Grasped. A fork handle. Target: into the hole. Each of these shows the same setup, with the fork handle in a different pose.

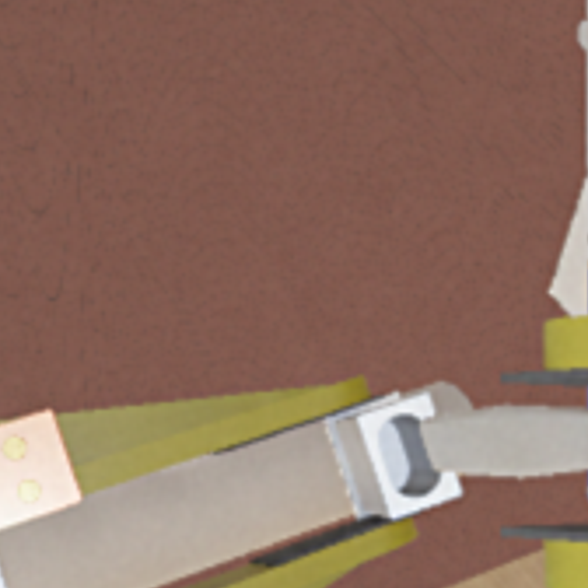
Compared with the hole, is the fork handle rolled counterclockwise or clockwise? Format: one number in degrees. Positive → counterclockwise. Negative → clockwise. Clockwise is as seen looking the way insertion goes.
0

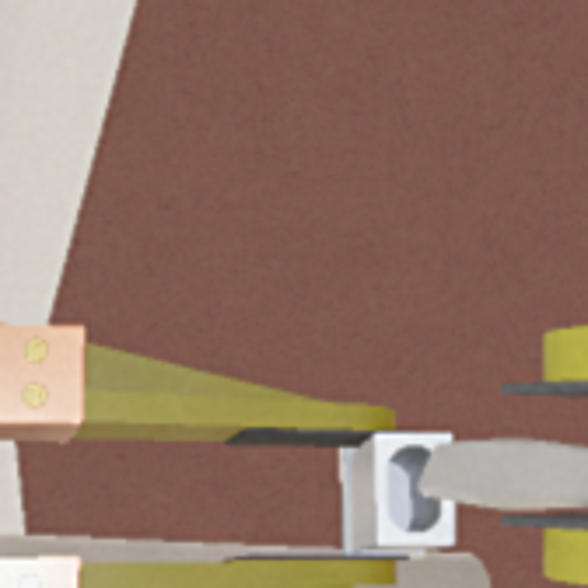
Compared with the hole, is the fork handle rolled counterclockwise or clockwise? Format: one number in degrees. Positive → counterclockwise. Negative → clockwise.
-25

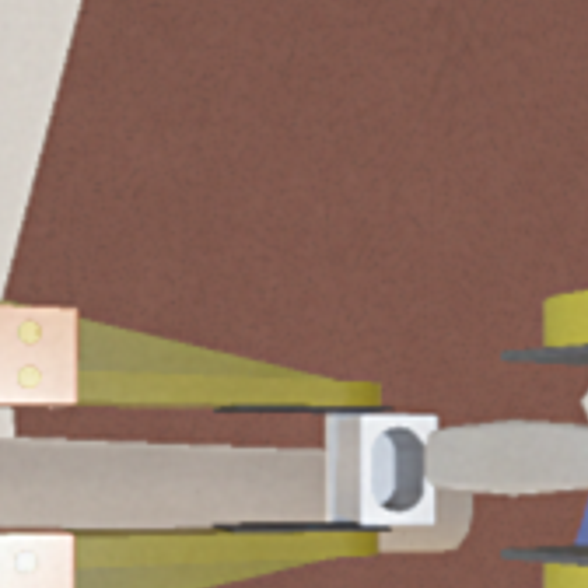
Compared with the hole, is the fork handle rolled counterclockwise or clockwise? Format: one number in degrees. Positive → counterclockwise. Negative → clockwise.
0

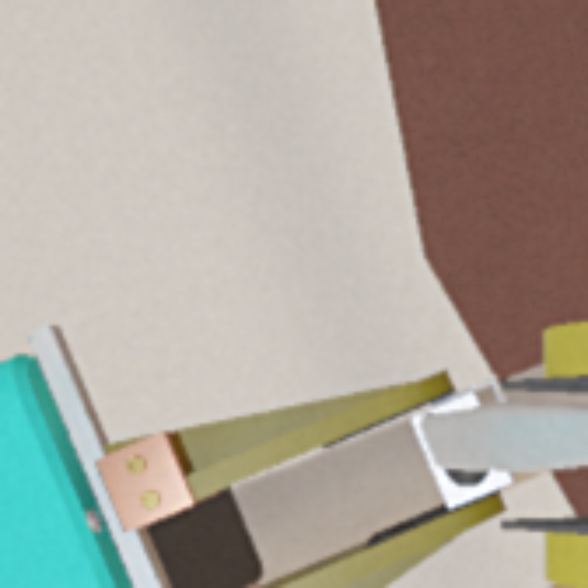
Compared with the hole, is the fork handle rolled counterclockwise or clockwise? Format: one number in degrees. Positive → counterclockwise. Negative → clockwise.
-1

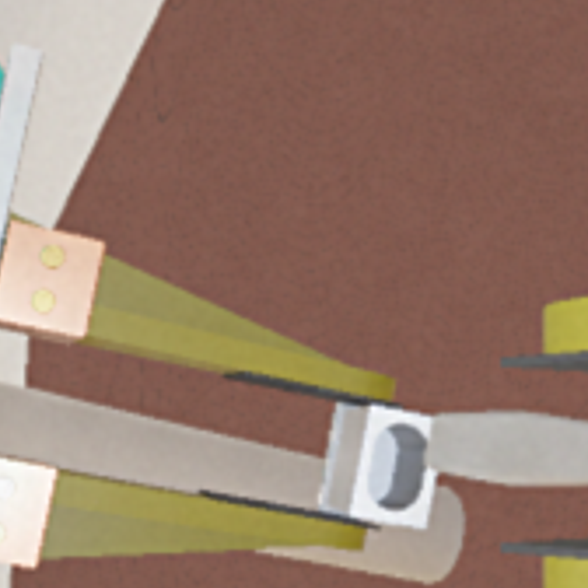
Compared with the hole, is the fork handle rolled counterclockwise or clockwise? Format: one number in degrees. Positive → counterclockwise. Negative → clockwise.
1

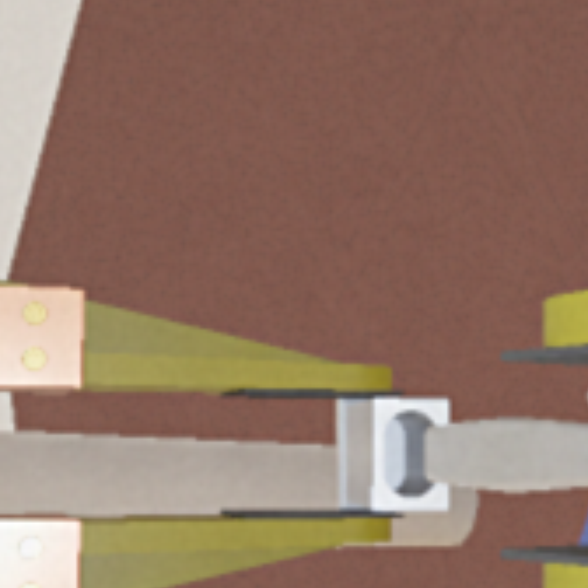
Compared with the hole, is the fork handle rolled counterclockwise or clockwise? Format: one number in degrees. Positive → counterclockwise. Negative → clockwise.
0

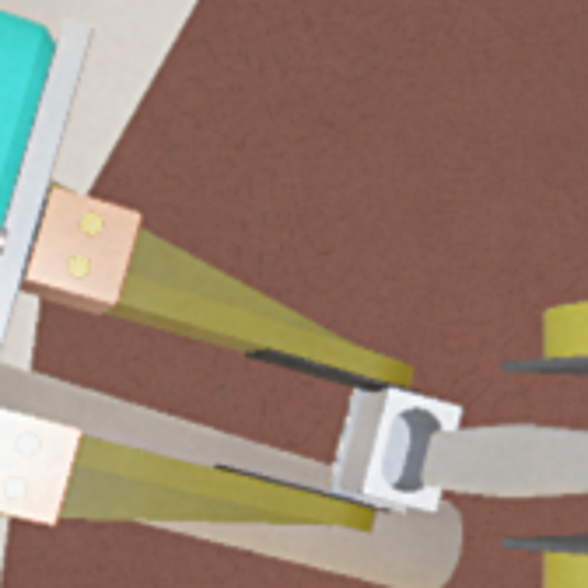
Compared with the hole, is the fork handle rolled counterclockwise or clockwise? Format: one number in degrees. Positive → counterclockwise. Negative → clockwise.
0

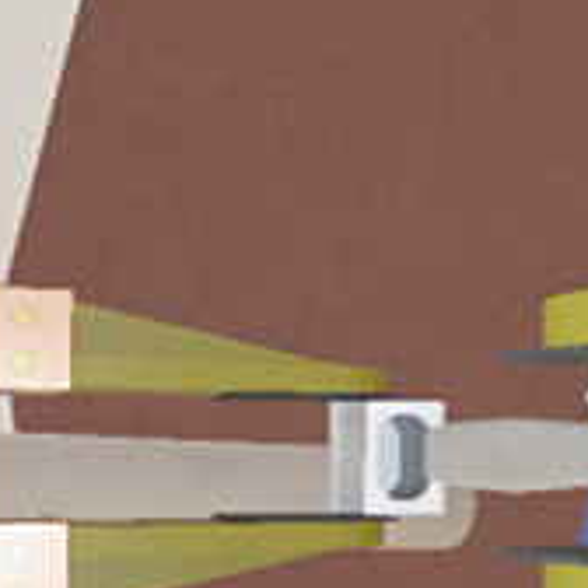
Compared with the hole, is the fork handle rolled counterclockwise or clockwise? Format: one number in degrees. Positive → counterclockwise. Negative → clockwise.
0
